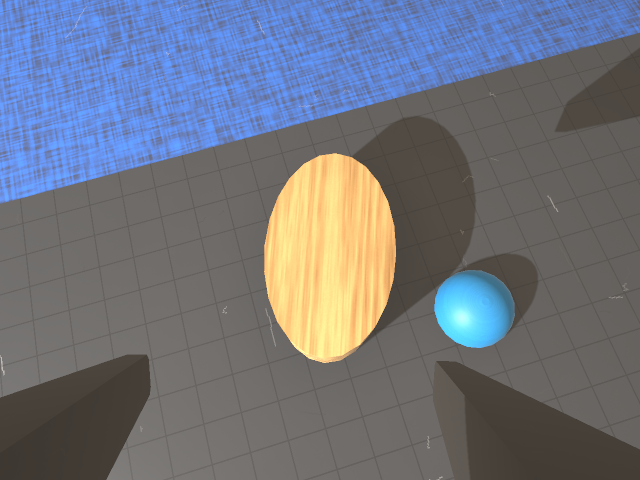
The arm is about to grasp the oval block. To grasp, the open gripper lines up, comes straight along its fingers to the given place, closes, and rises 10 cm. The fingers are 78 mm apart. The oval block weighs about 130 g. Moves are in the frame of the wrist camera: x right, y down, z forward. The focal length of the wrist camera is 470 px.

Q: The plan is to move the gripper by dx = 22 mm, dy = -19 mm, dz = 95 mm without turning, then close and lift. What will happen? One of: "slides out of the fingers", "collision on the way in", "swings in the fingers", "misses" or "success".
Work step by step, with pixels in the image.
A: Open fingertips: (268, 277) and (431, 280)
Their height above the table: 49 mm
Way in: clear.
Between the pads: nothing. They close 8 mm short of it.
Answer: misses

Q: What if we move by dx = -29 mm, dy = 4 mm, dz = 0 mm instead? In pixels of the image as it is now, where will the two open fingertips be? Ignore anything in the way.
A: (43, 388) and (326, 394)

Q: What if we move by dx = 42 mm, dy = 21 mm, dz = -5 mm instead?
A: (302, 457) and (600, 464)
